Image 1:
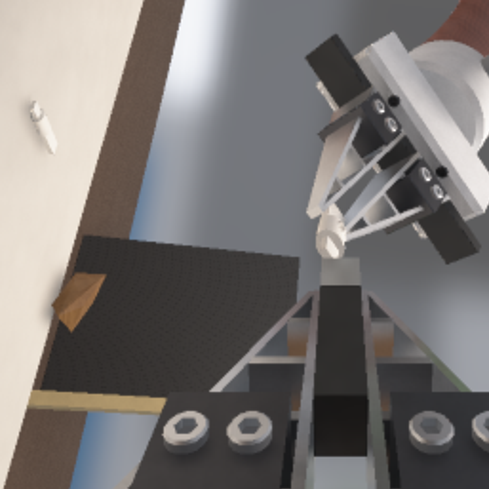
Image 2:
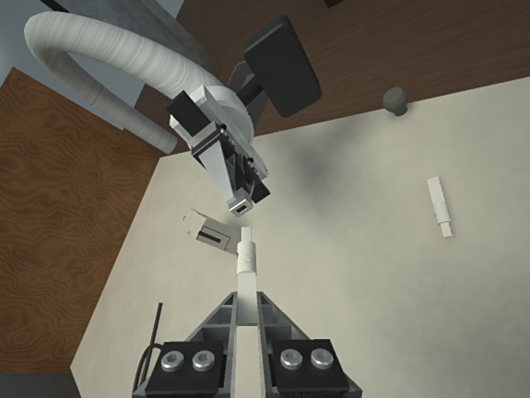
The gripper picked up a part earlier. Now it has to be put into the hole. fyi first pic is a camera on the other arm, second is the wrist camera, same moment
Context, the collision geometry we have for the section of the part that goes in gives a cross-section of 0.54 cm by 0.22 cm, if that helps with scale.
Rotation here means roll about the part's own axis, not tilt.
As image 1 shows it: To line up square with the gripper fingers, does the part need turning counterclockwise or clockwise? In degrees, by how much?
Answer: 0 degrees
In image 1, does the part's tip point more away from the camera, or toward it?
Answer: toward
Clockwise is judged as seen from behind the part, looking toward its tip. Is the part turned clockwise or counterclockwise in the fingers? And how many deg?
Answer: 0 degrees
